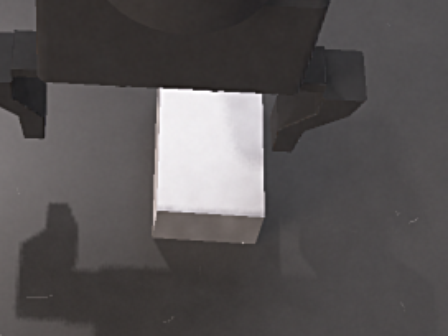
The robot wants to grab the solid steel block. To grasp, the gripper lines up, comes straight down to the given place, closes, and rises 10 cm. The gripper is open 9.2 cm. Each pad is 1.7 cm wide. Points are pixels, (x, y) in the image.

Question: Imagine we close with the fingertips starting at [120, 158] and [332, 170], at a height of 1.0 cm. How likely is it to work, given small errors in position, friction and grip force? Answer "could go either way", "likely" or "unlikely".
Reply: likely
